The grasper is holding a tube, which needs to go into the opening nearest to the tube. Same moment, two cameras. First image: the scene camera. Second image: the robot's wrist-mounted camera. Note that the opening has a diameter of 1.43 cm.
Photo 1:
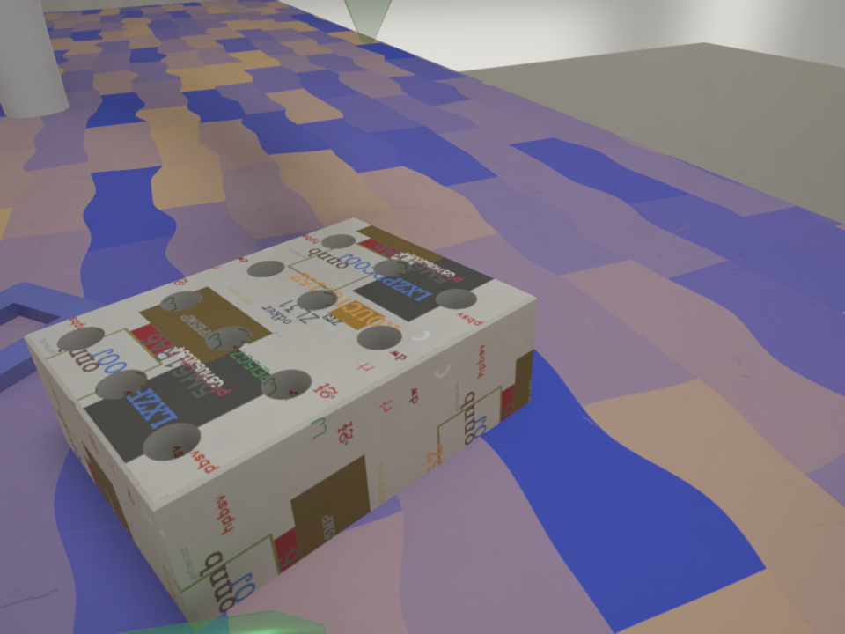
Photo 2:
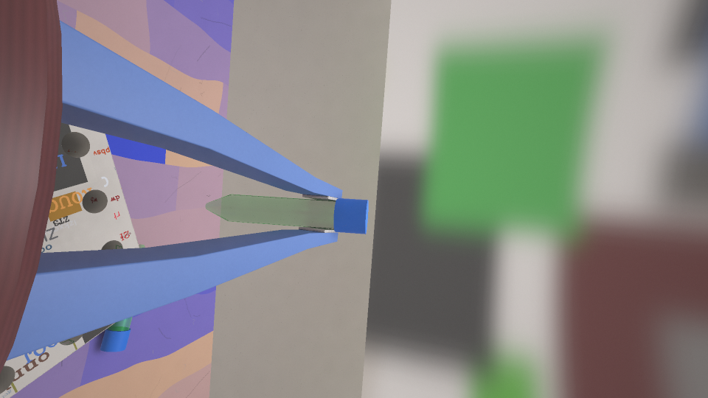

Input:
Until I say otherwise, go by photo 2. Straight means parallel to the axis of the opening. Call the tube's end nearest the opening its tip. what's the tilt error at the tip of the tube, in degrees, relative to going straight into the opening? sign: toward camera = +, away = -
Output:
+10.7°
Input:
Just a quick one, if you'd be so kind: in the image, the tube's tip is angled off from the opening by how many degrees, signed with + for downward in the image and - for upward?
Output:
+2.1°
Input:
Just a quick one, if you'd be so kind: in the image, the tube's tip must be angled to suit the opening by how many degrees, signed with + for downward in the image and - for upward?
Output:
-2.1°
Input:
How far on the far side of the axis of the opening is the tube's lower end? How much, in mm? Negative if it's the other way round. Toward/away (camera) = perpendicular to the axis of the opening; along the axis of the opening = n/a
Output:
-5
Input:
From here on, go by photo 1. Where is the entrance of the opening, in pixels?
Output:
[379, 337]
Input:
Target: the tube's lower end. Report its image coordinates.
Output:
[367, 41]
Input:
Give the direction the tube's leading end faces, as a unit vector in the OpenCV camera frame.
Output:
[-0.05, 0.75, 0.65]
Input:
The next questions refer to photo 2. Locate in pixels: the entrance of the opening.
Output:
[95, 201]
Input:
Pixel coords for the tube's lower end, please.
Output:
[207, 206]
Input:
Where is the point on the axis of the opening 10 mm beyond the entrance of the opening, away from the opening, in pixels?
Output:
[107, 202]
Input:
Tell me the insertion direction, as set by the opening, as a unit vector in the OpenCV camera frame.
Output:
[-0.95, -0.08, 0.29]
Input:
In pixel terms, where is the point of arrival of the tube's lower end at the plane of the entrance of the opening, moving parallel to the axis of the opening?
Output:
[87, 193]
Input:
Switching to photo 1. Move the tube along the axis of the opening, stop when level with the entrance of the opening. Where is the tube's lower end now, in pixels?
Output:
[387, 326]
